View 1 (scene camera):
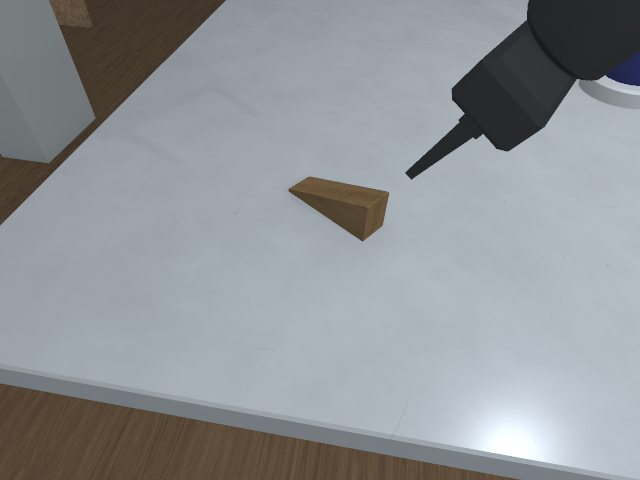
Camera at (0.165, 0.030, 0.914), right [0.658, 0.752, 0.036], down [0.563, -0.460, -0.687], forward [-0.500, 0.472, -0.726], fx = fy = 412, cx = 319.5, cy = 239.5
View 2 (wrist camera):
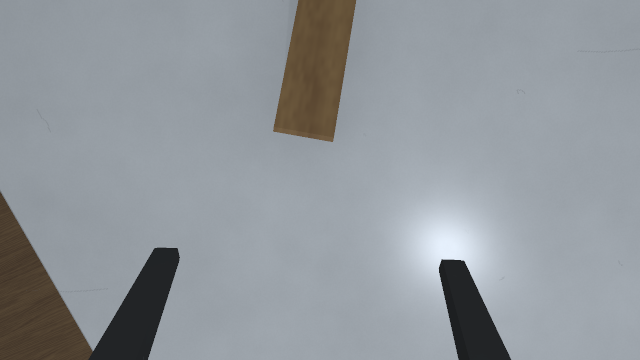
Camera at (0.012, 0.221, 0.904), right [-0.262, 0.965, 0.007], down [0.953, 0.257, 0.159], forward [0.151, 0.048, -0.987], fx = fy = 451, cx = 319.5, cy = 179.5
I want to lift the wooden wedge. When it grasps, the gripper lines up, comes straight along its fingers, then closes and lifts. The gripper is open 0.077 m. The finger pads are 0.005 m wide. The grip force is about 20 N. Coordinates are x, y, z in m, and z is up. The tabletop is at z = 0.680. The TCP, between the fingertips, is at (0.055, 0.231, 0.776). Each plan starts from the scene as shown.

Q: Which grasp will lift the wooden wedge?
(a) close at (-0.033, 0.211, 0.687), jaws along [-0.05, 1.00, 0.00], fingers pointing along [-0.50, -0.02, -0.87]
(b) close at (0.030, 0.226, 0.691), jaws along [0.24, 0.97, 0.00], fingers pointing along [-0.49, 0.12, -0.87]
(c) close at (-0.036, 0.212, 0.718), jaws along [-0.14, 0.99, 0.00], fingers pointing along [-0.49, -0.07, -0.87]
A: (a)
